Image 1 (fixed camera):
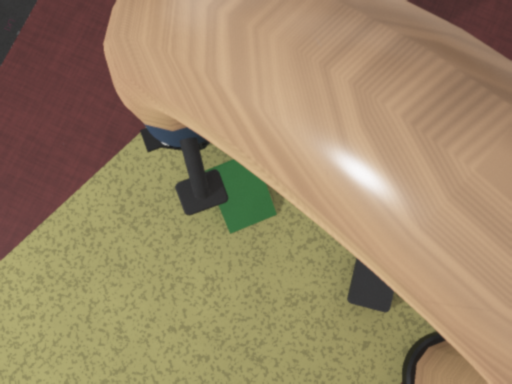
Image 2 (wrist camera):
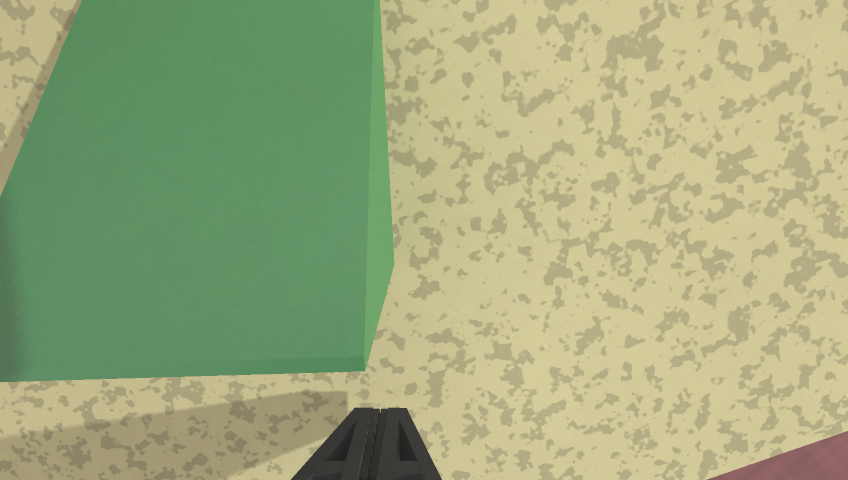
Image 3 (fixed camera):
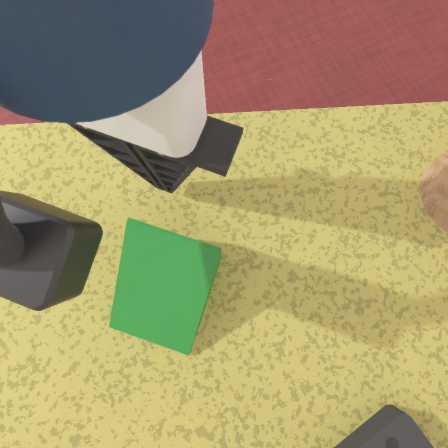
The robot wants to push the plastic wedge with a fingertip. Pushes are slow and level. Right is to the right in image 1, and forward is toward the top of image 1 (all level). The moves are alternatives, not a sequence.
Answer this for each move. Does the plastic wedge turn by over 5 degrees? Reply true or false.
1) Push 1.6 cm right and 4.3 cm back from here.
true
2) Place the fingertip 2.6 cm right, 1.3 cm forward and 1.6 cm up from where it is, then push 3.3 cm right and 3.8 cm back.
true
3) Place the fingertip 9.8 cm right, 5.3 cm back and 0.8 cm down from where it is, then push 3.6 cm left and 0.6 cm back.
true
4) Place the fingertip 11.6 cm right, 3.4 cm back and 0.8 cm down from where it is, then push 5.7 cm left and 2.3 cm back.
true
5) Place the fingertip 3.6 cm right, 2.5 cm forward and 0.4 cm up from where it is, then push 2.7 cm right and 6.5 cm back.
true
